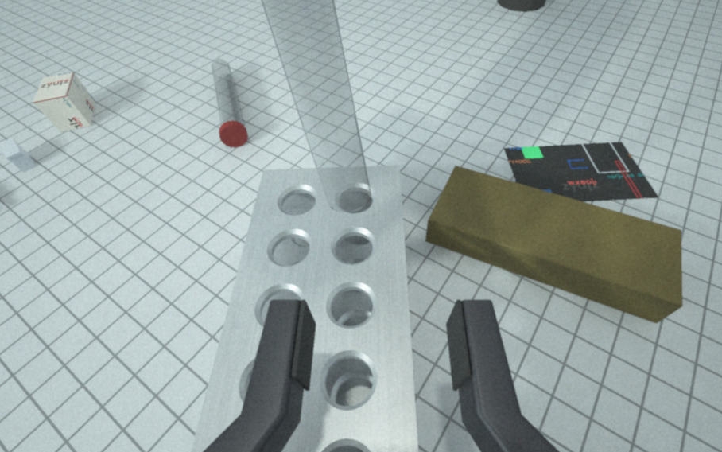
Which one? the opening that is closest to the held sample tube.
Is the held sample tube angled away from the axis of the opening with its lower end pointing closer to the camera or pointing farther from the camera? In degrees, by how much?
5.5° closer
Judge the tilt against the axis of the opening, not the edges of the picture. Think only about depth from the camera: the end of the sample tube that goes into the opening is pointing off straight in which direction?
Toward the camera
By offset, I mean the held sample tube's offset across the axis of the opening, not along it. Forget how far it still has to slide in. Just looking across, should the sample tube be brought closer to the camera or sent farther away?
farther away
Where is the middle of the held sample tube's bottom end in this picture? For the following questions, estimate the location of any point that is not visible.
(349, 198)
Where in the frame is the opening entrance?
(353, 245)
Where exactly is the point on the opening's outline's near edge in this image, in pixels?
(356, 261)
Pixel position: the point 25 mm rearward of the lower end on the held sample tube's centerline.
(333, 137)
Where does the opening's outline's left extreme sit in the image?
(334, 248)
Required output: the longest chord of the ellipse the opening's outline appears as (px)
38
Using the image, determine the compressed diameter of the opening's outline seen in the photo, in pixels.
31
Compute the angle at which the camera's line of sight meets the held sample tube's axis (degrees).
48.2
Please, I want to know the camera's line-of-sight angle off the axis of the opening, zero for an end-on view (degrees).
35.1
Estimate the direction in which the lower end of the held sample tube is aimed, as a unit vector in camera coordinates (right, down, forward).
[0.12, 0.65, 0.75]
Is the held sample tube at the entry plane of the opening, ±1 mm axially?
No
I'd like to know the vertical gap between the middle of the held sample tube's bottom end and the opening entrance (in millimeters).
32.7
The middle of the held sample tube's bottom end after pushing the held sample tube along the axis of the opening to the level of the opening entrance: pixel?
(357, 250)
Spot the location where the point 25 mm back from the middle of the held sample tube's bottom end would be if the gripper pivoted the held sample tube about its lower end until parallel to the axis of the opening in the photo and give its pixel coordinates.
(340, 140)
